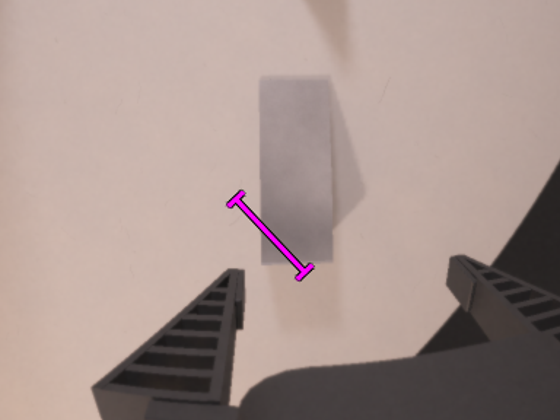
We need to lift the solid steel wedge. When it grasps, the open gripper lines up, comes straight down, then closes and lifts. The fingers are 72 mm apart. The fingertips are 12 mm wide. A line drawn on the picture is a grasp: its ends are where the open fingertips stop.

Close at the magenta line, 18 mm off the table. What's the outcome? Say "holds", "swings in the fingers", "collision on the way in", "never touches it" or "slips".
slips
